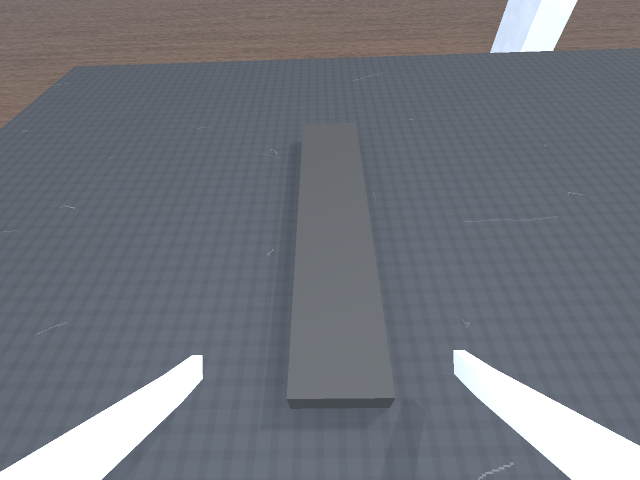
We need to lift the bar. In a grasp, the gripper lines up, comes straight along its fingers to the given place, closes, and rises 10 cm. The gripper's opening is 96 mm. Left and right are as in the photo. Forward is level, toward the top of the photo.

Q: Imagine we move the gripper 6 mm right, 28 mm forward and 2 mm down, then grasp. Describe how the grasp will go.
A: The fingers miss it, and close on air.

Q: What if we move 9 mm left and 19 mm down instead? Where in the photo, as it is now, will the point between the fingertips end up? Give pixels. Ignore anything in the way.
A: (307, 379)

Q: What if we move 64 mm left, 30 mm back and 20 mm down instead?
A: (157, 467)

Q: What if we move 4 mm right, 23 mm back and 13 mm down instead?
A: (340, 442)

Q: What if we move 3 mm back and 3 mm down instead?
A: (327, 376)
